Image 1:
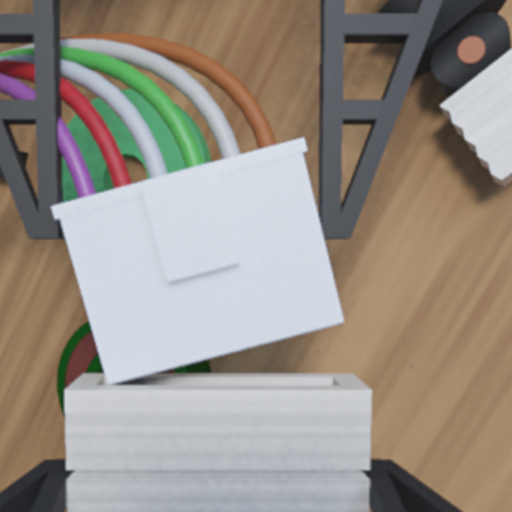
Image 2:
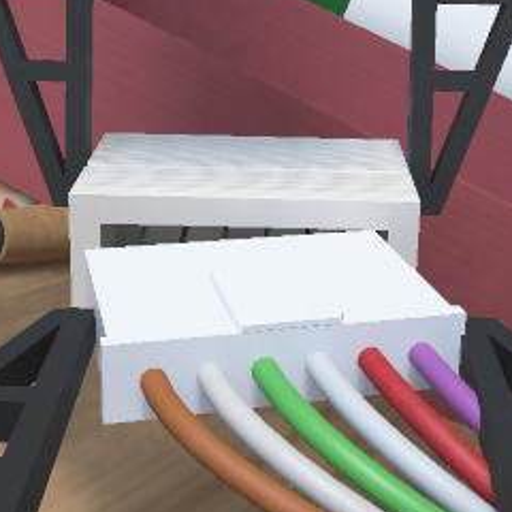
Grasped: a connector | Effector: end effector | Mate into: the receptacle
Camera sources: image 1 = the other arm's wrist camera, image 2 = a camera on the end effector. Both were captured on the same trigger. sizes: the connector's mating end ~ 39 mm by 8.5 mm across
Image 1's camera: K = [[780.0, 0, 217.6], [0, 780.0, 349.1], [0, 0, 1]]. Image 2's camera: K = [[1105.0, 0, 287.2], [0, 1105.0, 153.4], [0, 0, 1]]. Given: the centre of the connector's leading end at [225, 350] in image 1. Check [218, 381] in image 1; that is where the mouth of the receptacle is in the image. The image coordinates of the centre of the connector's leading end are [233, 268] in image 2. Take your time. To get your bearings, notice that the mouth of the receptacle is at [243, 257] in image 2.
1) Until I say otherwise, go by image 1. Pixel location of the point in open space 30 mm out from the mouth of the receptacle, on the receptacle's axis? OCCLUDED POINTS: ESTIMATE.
[218, 198]
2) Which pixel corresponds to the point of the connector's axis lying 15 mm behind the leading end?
[201, 262]
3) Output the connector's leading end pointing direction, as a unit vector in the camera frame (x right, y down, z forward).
[0.26, 0.96, 0.13]
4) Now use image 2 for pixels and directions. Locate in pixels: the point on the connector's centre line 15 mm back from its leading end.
[259, 313]
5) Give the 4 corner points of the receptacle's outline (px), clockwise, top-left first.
[99, 223], [388, 230], [384, 290], [101, 284]
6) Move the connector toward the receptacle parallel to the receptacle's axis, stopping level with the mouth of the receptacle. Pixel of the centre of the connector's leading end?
[235, 254]
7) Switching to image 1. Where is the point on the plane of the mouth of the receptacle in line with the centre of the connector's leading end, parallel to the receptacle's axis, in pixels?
[225, 381]
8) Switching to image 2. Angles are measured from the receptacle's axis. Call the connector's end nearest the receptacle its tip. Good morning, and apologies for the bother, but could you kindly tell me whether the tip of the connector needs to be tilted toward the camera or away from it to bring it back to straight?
Toward
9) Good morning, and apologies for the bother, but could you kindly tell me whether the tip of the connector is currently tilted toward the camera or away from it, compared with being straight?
Away
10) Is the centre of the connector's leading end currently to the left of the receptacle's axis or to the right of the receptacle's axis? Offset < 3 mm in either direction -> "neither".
neither
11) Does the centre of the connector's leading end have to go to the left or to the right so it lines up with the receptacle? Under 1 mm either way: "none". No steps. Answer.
Right
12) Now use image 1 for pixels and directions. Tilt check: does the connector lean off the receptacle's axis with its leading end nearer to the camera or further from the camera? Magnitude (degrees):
1 degree further
